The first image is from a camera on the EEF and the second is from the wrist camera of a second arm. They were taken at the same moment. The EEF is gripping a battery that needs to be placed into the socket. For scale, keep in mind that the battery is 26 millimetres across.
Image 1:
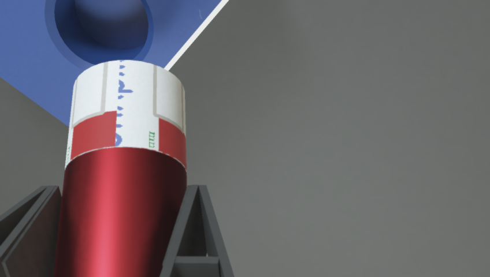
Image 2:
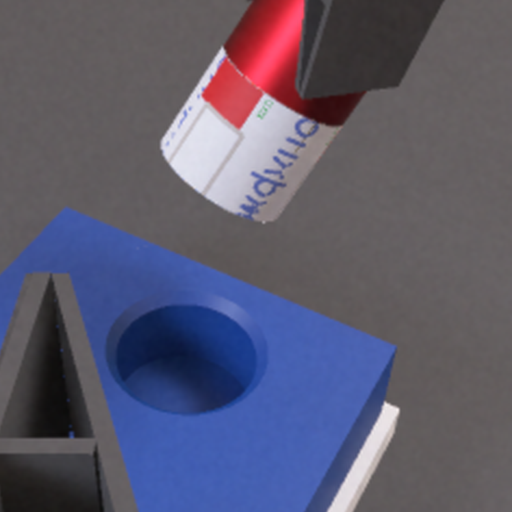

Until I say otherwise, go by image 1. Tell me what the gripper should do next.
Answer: Swing the battery's rear end 8.4 degrees left and 31.9 degrees up in the image, pivoting on its tip. Shift the battery 16 mm left and 8 mm up in the image. Then slide it straight in.
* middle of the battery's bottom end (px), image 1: [130, 92]
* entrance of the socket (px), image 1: [99, 23]
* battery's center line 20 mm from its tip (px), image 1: [127, 167]
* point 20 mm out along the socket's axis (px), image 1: [72, 46]
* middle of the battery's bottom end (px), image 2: [219, 178]
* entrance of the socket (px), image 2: [186, 349]
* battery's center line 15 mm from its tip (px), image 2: [263, 114]
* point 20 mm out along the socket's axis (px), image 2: [191, 276]
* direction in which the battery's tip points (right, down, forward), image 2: [-0.52, 0.78, 0.35]
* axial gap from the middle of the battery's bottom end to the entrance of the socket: 28 mm
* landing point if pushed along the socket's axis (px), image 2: [211, 284]
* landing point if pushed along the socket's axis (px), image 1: [157, 54]
